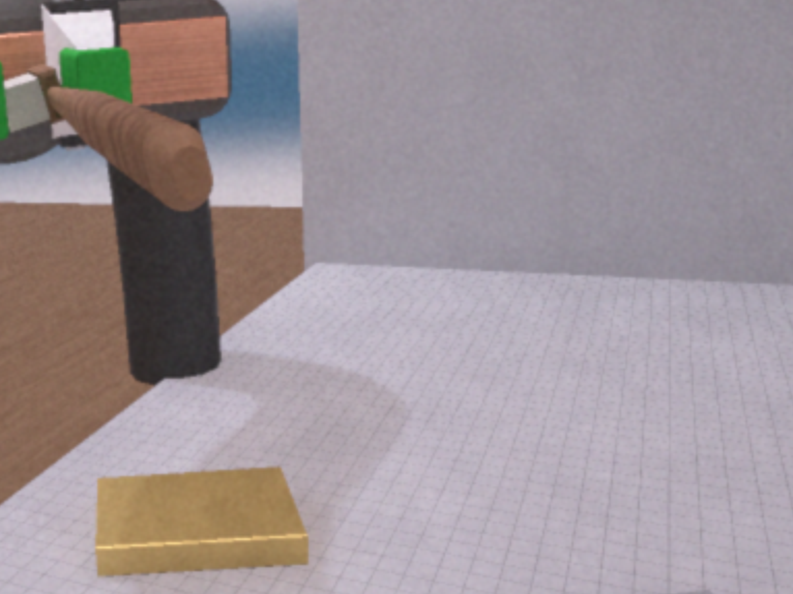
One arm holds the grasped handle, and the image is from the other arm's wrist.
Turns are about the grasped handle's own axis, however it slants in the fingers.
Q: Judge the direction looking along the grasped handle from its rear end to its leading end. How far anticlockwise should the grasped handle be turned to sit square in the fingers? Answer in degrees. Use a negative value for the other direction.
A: 12.6
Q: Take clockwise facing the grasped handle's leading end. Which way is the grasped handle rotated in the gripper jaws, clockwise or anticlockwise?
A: anticlockwise
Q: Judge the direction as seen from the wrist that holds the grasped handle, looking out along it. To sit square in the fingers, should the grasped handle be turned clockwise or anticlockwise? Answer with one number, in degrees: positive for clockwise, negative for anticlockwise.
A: -12.6
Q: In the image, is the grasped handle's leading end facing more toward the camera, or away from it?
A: toward
